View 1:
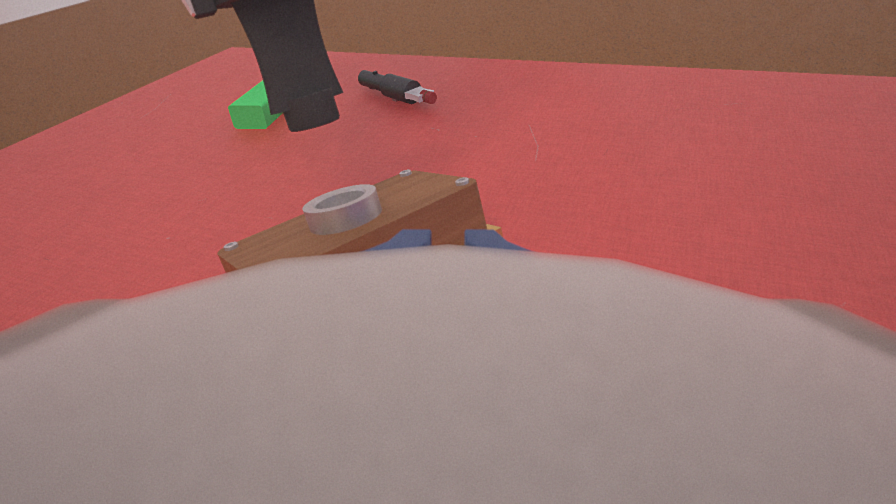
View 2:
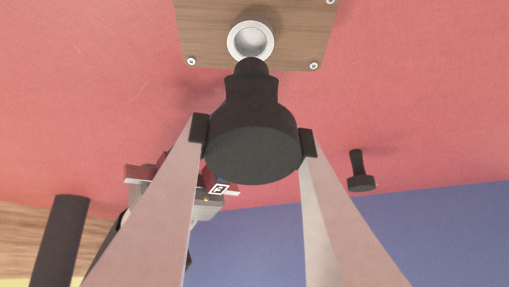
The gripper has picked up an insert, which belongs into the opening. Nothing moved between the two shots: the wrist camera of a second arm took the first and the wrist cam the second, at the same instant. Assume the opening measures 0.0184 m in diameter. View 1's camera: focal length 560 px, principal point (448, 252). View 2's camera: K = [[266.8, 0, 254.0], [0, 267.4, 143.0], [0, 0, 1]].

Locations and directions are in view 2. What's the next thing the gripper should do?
It's lined up and straight, so guide it straight in.
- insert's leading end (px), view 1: (315, 124)
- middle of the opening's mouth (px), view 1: (339, 198)
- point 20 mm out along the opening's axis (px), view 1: (321, 144)
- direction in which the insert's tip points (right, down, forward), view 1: [0.23, 0.89, 0.38]
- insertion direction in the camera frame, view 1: [0.23, 0.89, 0.39]
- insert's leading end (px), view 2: (251, 71)
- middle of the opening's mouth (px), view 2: (250, 43)
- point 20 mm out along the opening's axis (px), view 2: (250, 63)
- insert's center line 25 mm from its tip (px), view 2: (252, 104)
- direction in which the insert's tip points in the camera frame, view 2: [-0.02, -0.76, 0.64]
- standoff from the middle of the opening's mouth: 27.2 mm
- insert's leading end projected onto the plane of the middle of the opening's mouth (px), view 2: (250, 43)
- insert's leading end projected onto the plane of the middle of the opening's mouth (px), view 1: (339, 197)
